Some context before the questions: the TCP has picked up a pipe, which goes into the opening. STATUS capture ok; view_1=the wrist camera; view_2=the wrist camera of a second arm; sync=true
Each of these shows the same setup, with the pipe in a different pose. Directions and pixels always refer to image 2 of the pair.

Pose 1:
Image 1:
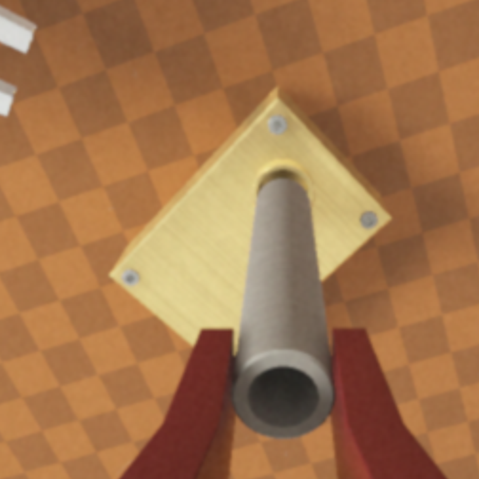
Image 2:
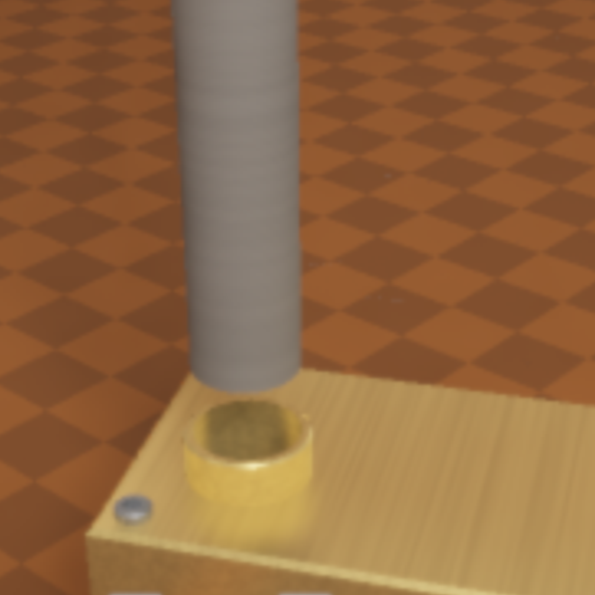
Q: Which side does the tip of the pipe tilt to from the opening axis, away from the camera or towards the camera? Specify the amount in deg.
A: 0°
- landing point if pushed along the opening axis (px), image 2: (247, 429)

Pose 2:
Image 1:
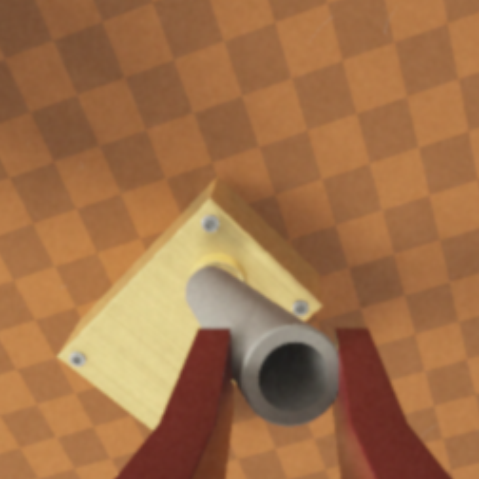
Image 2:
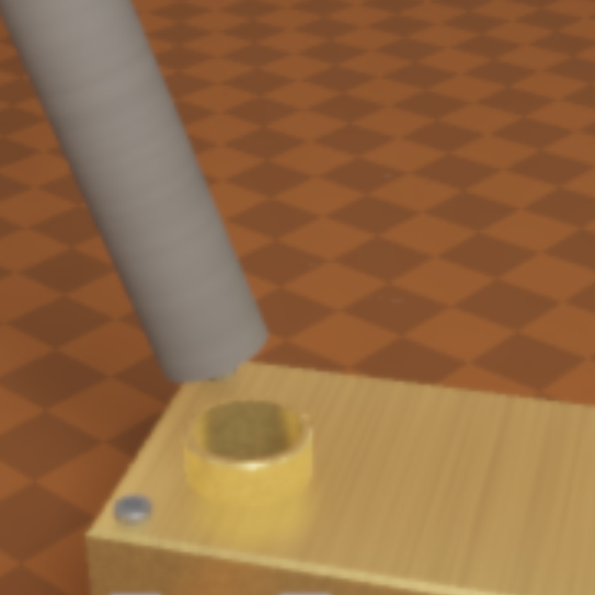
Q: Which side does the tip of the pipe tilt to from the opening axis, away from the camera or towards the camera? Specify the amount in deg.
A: towards, 4°
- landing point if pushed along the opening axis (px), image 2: (218, 438)

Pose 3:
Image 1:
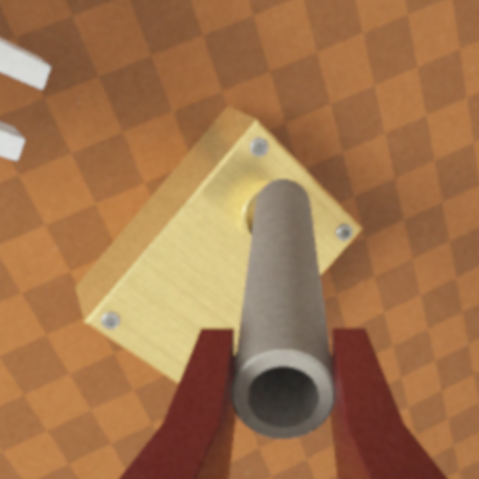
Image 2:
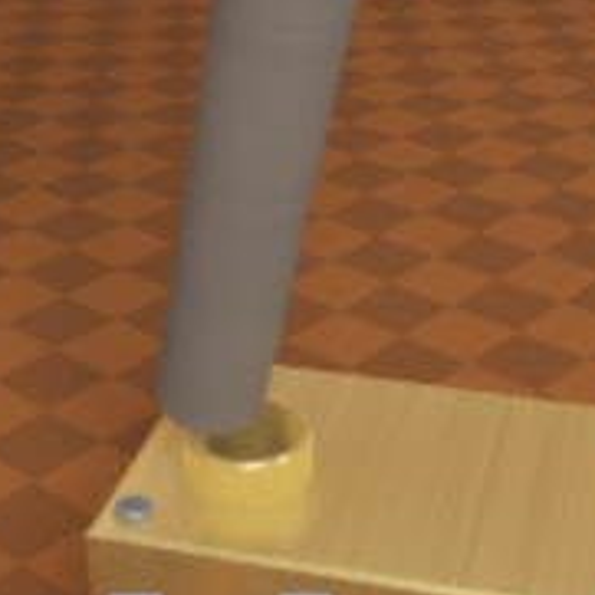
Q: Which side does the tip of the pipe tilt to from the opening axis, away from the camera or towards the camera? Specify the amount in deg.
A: away, 18°
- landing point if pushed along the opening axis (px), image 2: (211, 437)

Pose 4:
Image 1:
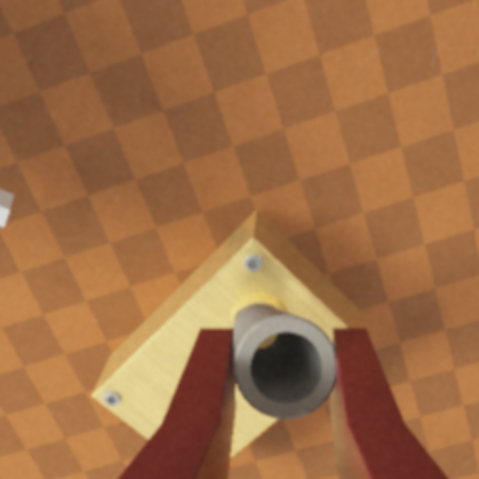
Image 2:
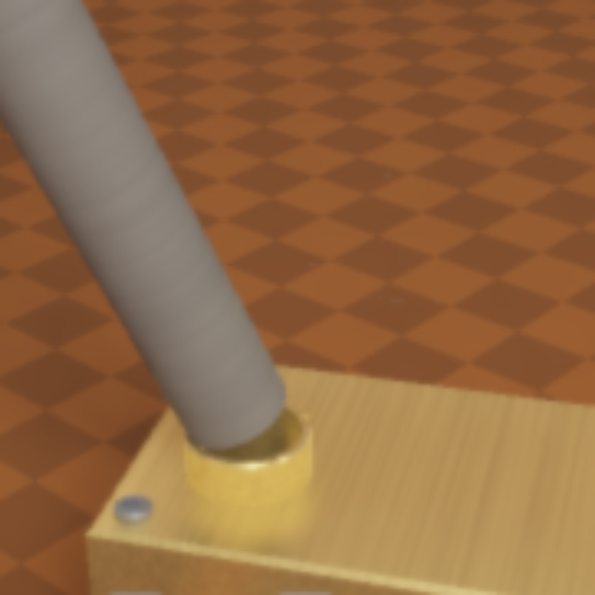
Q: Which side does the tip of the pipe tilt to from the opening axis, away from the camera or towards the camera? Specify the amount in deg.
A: away, 7°
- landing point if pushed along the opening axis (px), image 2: (236, 432)
